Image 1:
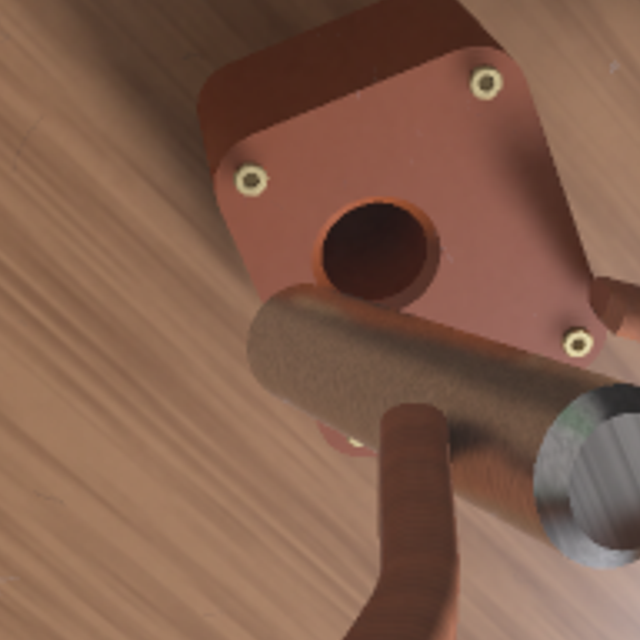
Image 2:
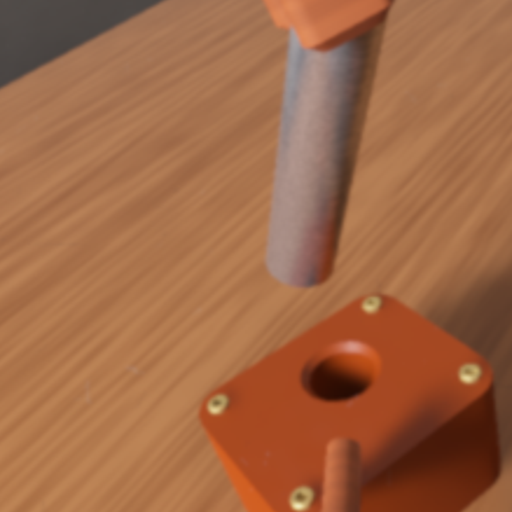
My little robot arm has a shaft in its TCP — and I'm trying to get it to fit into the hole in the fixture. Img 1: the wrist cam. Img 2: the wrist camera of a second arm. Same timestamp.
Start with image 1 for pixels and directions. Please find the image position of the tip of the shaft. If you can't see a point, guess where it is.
(298, 341)
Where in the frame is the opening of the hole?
(376, 257)
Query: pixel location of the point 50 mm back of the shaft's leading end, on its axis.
(486, 421)
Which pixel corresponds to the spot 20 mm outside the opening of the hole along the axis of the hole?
(406, 322)
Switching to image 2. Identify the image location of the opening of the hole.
(340, 370)
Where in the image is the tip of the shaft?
(299, 268)
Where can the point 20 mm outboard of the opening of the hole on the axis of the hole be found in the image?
(320, 303)
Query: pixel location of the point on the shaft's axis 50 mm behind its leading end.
(332, 62)
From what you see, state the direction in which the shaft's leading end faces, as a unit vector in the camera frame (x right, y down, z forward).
[-0.19, 0.64, 0.74]
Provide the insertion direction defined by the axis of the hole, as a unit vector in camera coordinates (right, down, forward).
[0.17, 0.74, 0.65]
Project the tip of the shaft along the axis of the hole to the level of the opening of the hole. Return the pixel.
(320, 334)
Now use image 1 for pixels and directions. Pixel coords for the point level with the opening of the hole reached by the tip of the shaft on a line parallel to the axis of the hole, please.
(278, 272)
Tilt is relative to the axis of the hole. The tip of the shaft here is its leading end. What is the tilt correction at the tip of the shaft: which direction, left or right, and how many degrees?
Right, 18°
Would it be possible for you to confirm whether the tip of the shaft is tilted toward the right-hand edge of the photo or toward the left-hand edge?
It is tilted toward the left-hand edge.
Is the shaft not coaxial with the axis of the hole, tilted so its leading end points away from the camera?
Yes
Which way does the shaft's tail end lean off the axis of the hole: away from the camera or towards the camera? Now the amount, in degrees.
Towards, 13°
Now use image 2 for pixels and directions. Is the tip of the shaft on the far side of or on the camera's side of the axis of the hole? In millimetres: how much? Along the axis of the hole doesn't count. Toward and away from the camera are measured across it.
Far side, 13.8 mm
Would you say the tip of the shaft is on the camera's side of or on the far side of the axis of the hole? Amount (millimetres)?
Far side, 13.8 mm
